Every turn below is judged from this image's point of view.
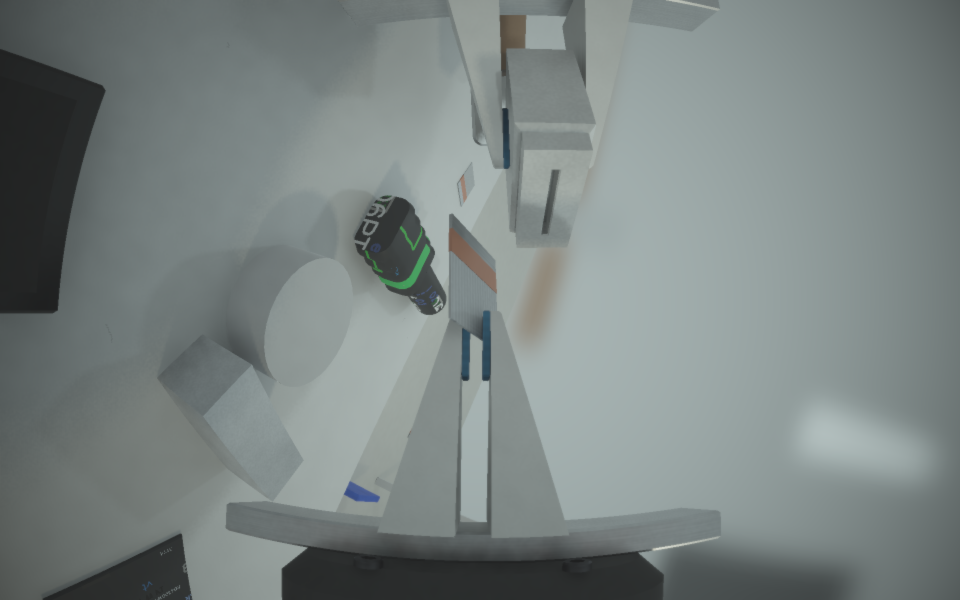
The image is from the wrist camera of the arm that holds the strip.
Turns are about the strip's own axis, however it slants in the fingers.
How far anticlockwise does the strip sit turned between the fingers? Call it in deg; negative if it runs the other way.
+27
